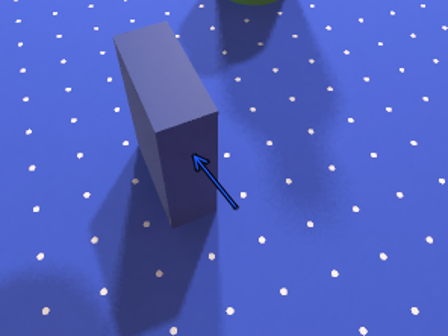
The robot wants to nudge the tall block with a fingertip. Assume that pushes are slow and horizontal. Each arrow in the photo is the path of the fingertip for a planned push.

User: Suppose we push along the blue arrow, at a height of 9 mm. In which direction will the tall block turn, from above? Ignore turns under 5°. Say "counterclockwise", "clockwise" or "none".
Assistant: none
